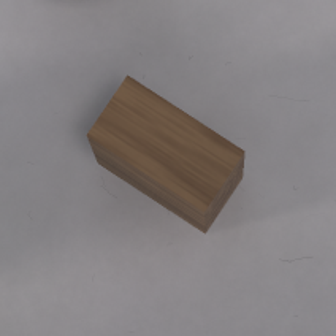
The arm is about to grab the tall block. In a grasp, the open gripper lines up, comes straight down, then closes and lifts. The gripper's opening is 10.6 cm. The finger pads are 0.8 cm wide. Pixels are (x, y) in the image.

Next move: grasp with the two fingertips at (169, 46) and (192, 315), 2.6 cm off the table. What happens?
It's held firmly, and lifts cleanly.
